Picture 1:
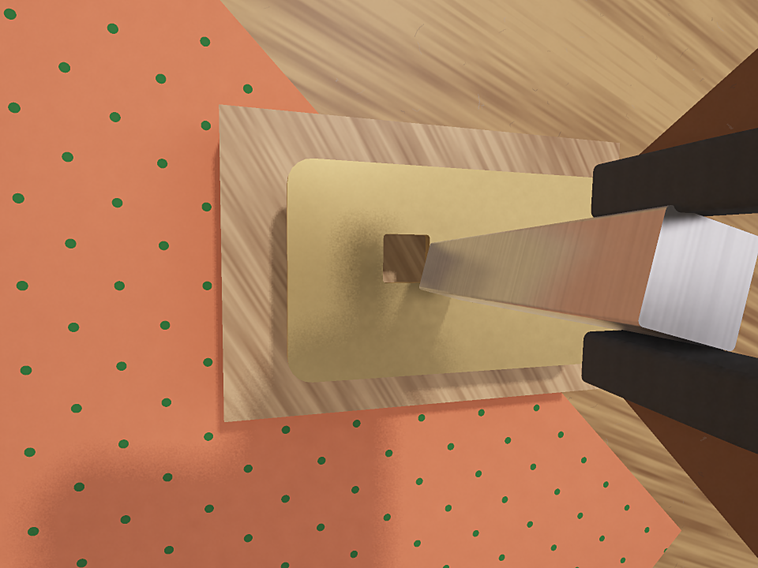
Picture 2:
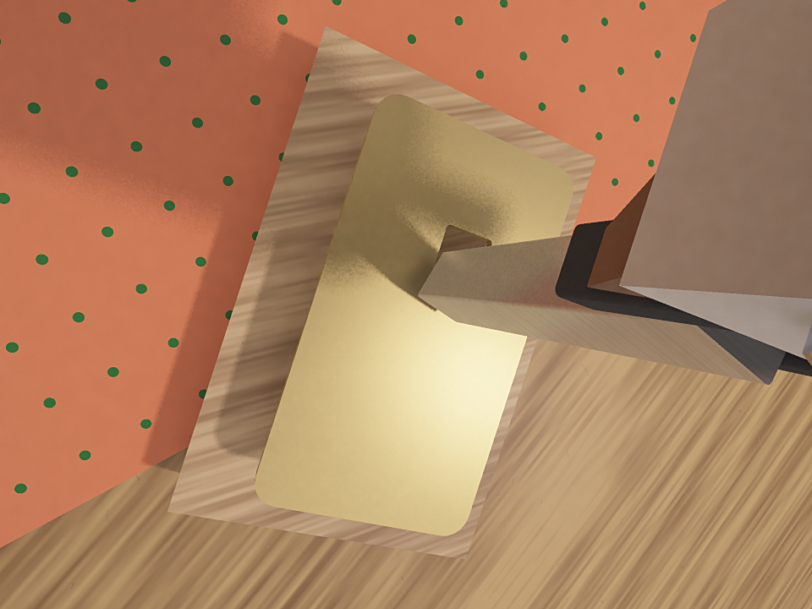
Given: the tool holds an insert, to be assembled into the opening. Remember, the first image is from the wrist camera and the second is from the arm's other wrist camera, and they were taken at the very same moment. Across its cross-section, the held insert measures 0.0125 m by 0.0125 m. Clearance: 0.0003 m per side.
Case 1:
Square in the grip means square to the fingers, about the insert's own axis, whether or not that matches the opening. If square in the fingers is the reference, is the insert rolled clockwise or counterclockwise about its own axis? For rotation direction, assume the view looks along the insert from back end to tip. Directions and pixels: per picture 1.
clockwise

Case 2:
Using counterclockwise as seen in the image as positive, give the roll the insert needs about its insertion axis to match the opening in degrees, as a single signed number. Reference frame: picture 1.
15

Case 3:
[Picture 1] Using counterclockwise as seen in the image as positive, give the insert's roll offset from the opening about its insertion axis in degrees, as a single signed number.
-15

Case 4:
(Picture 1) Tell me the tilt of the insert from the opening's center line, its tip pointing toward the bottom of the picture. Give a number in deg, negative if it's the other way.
2

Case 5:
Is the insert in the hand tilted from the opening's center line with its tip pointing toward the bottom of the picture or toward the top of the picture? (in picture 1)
down

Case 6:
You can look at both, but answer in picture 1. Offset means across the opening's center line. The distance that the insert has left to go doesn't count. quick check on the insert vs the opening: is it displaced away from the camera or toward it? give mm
away from the camera, 9.1 mm

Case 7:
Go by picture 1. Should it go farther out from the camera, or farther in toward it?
Farther in toward the camera, 9.1 mm.

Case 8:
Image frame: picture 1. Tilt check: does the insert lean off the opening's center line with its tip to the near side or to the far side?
far side

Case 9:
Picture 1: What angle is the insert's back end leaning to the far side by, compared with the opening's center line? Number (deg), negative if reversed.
-3
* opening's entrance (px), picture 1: [406, 258]
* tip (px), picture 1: [446, 271]
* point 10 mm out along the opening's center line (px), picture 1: [419, 260]
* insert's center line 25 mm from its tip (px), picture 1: [492, 273]
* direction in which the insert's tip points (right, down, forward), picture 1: [-0.22, -0.04, 0.98]
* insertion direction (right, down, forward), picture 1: [-0.27, -0.09, 0.96]
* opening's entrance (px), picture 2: [462, 257]
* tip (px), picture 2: [450, 287]
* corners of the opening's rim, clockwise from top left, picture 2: [447, 223], [492, 241], [477, 289], [431, 273]
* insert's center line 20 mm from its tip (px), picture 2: [493, 289]
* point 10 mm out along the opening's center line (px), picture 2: [479, 256]
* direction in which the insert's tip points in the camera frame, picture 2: [-0.33, -0.05, 0.94]
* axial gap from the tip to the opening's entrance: 6.6 mm
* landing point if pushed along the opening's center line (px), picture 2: [441, 286]
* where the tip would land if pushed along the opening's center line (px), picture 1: [436, 270]

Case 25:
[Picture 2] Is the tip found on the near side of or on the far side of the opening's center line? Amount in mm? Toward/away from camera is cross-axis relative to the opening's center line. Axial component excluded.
5.3 mm to the near side

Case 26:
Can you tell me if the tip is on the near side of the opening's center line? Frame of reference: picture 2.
yes
